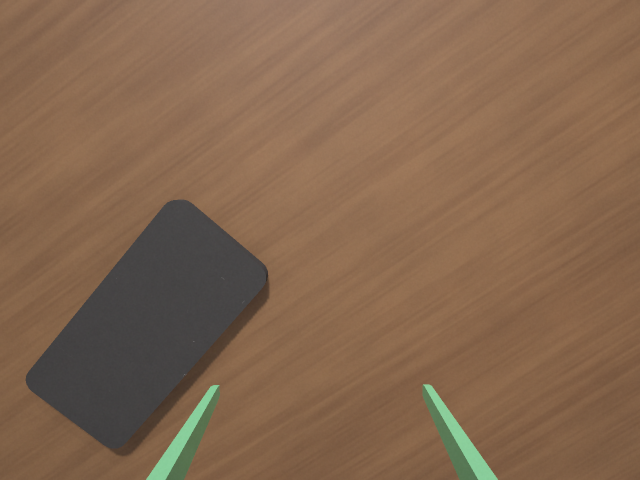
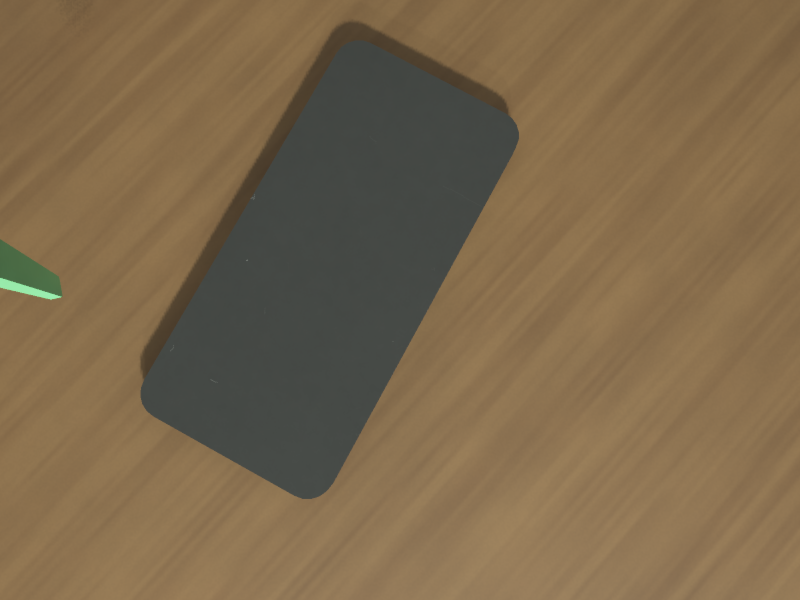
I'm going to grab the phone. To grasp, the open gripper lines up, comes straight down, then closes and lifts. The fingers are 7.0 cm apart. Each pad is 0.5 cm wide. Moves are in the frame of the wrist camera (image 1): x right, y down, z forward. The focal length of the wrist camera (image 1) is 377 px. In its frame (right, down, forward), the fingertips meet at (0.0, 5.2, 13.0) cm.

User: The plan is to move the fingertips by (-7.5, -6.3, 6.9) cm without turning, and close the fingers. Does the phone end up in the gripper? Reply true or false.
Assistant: false

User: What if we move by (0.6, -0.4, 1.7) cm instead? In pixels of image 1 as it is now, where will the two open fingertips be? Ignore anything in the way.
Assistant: (246, 361) and (426, 361)

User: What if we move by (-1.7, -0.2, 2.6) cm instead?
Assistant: (195, 359) and (364, 358)
